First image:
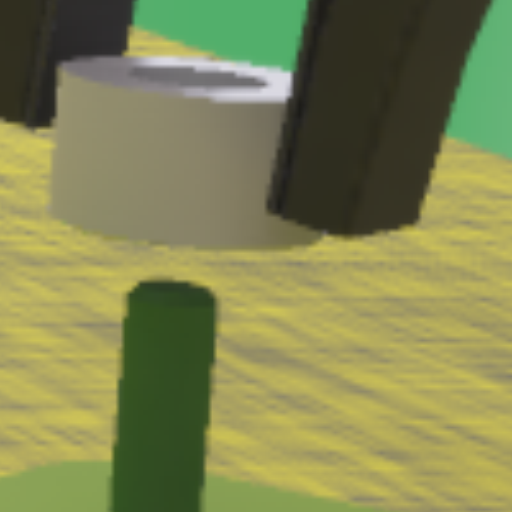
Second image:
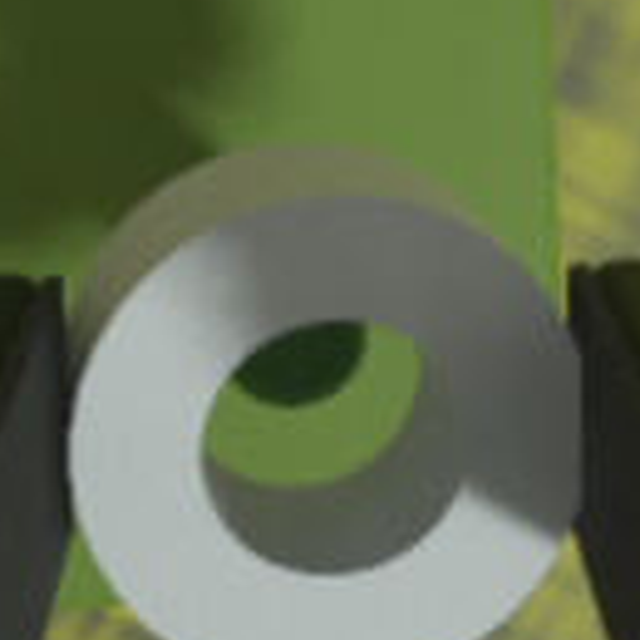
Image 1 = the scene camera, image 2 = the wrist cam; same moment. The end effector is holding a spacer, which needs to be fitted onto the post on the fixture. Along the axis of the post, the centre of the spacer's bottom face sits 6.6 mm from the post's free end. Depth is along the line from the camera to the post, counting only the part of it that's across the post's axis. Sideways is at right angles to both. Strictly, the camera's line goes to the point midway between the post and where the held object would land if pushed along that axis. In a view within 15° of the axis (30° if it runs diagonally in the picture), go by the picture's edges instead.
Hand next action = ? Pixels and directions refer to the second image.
It's lined up and straight, so slide it straight on.
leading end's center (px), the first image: (185, 225)
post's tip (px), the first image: (173, 286)
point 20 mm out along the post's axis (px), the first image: (188, 99)
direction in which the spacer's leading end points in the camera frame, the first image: [-0.08, 0.99, 0.08]
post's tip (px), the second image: (295, 341)
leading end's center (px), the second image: (297, 371)
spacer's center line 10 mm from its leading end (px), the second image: (320, 419)
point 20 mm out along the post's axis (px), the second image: (343, 434)
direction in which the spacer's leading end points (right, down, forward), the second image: [-0.12, -0.06, 0.99]
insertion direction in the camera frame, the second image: [-0.12, -0.05, 0.99]
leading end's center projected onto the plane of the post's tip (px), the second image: (283, 342)
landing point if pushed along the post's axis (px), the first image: (180, 287)

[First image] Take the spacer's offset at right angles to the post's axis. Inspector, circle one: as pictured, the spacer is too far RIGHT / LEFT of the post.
Right

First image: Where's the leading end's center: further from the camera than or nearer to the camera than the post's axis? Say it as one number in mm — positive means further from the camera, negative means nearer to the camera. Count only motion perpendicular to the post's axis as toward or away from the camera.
-0.4
